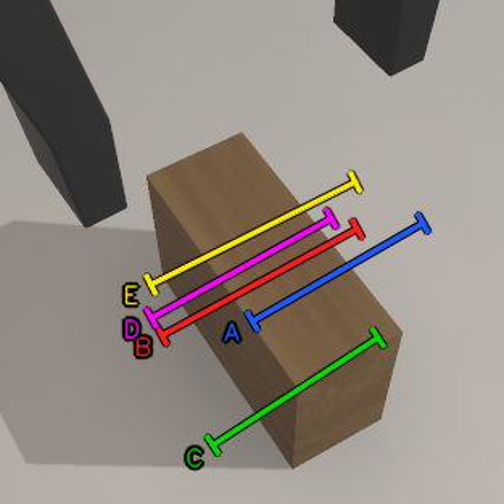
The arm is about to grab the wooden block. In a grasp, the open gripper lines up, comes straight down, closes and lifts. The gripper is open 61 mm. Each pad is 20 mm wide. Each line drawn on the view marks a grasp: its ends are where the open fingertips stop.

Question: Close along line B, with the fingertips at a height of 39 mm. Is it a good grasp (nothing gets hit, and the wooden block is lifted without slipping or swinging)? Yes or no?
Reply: Yes
